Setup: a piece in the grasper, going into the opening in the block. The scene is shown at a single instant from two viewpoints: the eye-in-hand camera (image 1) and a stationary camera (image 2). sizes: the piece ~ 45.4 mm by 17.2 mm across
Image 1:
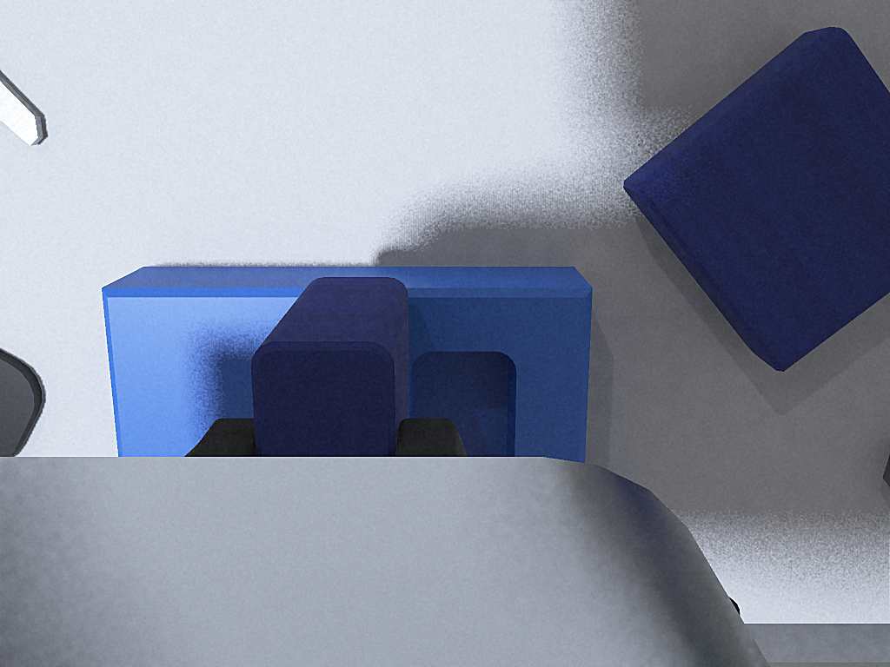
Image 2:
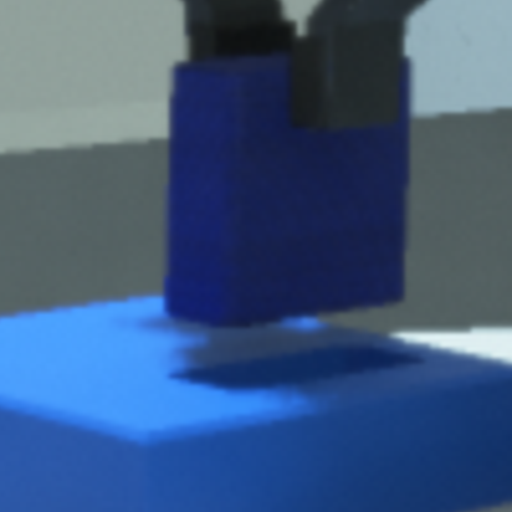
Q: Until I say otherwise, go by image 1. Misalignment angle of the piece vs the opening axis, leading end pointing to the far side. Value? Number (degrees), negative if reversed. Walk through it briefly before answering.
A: Leading end at x=359, y=405
20 mm back along its center line: x=347, y=449
If it were straight, that would be at x=347, y=449
The difference has a component of 0.0 px to the far side
At about 6.23 px/mm, that's 0.0 / 6.23 = 0.0 mm
Its tail end leans asin(0.0 / 20) = 0° that way
=> 0
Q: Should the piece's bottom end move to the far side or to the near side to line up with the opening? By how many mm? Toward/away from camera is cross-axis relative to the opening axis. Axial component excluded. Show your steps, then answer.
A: Image 1: leading end at x=359, y=405, opening at x=462, y=475
Image 2: leading end at x=285, y=309, opening at x=298, y=367
Let g be the gap along the axis, d the offset away from image 1's camera, and s the offset to the right in image 1
s ≈ -19.3 mm
In image 1 it looks -12.7 mm out along the axis: 0.4 g + 0.91 d + 0.14 s = -12.7
In image 2 it looks 9.9 mm out along the axis: 0.98 g - 0.13 d - 0.15 s = 9.9
Solving: g = 5.4 mm, d = -13.4 mm
=> 13.4 mm to the far side
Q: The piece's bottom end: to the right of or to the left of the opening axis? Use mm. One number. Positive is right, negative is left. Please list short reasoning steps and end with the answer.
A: Leading end at x=359, y=405, opening at x=462, y=475
Gap along the axis ≈ 5.4 mm
Pushed straight in, it lands at x=362, y=395
Its miss has a component of 107.0 px left
Scale that way ≈ 5.53 px/mm
Offset = 107.0 / 5.53 = 19.3 mm
=> -19.3
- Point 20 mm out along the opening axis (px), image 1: x=465, y=525
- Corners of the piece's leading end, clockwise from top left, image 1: x=310, y=281, x=402, y=281, x=405, y=521, x=319, y=521
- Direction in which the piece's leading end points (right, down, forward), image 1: [0.00, -0.25, 0.97]
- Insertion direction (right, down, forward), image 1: [0.00, -0.25, 0.97]
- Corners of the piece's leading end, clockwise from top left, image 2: x=163, y=316, x=340, y=290, x=404, y=302, x=227, y=329
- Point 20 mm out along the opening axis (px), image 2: x=302, y=248
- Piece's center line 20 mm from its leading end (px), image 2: x=289, y=194
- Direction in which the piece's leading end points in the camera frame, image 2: [-0.02, 0.99, 0.16]
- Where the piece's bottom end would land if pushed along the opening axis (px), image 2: x=284, y=340
